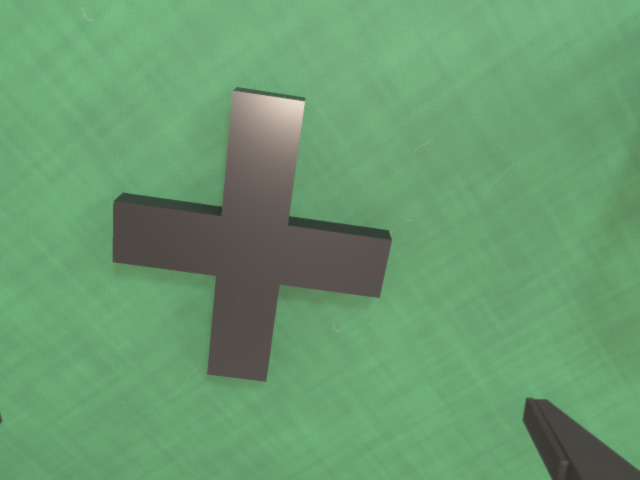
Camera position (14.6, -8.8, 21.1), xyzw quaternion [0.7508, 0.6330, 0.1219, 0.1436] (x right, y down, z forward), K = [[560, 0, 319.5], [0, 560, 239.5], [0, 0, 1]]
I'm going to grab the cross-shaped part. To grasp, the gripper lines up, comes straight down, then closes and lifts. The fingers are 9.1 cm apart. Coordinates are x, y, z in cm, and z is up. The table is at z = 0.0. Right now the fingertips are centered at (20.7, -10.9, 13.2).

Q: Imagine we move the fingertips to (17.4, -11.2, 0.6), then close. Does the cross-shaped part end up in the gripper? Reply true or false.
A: true

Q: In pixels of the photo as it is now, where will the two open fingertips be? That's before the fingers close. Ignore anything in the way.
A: (142, 111) and (394, 111)

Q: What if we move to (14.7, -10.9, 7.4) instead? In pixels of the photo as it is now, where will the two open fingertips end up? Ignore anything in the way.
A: (36, 40) and (429, 39)
